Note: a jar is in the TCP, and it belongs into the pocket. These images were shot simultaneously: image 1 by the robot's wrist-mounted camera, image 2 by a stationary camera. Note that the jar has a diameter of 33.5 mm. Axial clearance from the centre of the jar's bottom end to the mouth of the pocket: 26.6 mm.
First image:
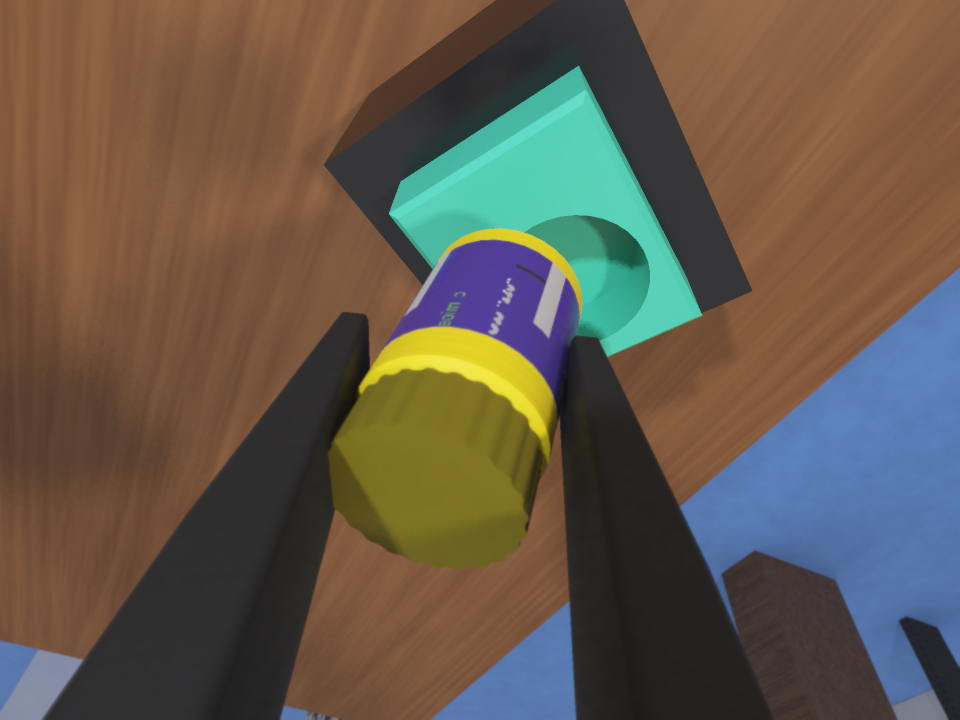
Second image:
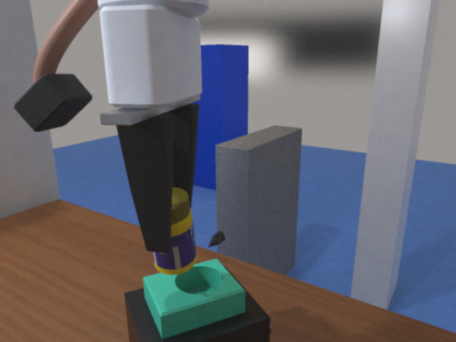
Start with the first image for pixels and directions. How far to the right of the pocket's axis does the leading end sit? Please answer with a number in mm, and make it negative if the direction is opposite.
-15.6
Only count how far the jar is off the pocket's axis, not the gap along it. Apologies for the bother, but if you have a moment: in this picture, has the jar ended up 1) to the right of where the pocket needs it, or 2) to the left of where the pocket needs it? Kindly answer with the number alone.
2
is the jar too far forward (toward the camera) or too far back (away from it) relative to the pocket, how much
too far forward, 16.0 mm
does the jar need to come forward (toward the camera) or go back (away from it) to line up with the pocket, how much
back, 16.0 mm
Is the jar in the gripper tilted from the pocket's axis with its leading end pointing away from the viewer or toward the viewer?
Away
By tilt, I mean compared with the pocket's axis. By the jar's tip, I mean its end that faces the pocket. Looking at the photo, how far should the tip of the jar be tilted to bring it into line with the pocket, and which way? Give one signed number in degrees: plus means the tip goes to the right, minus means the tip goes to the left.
-11°
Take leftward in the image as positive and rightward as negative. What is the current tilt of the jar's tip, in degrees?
-11°
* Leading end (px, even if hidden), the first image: (507, 294)
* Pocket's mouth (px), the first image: (571, 286)
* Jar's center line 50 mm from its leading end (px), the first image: (439, 459)
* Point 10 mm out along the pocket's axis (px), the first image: (574, 307)
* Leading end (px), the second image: (176, 261)
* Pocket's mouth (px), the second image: (199, 279)
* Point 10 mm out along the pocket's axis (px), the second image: (198, 268)
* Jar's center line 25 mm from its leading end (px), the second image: (172, 236)
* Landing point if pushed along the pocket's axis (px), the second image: (177, 290)
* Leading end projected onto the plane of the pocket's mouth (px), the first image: (508, 237)
